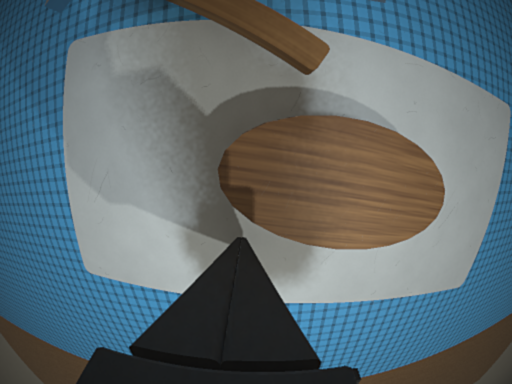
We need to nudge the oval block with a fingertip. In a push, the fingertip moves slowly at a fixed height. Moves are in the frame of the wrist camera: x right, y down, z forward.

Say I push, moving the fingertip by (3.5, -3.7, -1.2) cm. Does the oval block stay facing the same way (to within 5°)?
No

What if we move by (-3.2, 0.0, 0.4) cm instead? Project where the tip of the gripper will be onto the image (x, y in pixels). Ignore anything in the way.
(199, 242)

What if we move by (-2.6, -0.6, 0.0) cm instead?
(205, 236)
